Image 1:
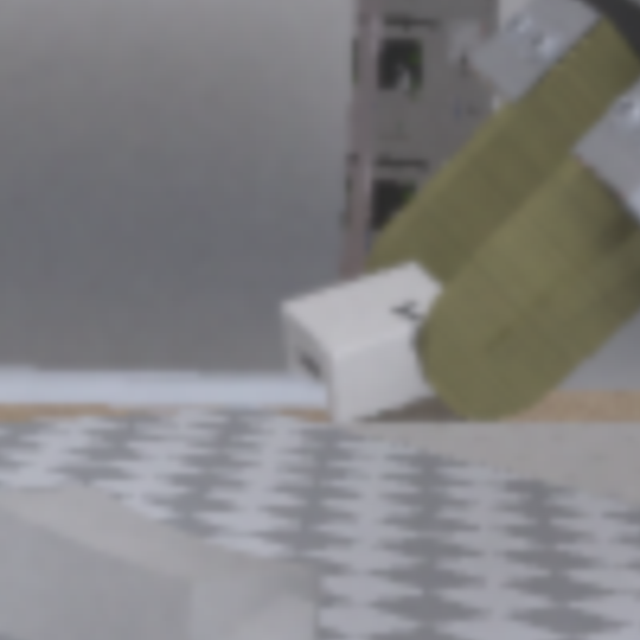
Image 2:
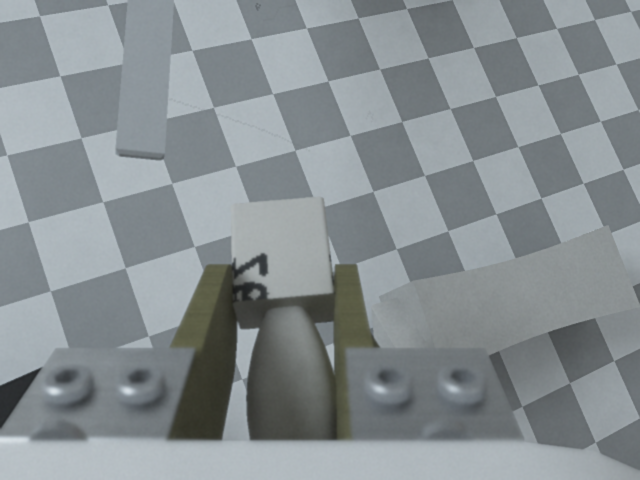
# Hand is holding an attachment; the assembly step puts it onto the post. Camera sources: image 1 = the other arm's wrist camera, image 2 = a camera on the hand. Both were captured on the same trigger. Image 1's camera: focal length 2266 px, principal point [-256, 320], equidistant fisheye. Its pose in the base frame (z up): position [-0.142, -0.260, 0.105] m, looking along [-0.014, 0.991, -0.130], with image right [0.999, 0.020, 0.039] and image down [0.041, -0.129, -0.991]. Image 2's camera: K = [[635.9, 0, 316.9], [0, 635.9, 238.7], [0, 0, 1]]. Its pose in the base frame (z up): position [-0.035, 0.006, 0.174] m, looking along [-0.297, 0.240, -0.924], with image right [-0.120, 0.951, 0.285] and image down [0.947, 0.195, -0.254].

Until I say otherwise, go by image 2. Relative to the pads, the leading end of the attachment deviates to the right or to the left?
left
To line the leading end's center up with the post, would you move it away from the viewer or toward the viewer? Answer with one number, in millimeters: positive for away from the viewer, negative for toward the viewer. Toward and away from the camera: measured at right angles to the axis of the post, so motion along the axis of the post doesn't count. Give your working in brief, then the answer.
Image 2: leading end at [279, 216], post at [139, 157]
Image 1: leading end at [309, 364], post at [316, 391]
Let g be the gap along the axis, d the offset away from image 2's camera, and s the offset to the right in image 2
s ≈ 25.2 mm
In image 2 it looks 8.3 mm out along the axis: 0.93 g + 0.37 d - 0.04 s = 8.3
In image 1 it looks -3.5 mm across the axis (down is positive): 0.96 d - 0.27 s = -3.5
Solving: g = 8.6 mm, d = 3.4 mm
So: -3.4
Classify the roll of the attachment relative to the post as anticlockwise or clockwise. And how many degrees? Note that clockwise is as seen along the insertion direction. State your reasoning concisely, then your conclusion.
Across its leading end, its midline runs from [233, 220] to [323, 212]
Matched to the post, that would run from [234, 212] to [322, 220]
So it's rolled about 17° anticlockwise
So: 17° anticlockwise
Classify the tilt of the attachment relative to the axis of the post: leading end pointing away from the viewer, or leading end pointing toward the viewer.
away
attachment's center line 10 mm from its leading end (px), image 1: [377, 342]
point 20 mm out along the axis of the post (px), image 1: [467, 393]
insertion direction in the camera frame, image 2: [-0.01, -0.96, 0.26]
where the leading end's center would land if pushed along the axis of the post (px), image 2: [279, 172]
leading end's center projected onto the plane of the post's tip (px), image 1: [246, 362]
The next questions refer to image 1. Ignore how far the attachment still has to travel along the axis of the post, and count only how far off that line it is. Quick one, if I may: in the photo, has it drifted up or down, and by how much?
Up, 3.4 mm
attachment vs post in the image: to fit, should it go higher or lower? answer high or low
low
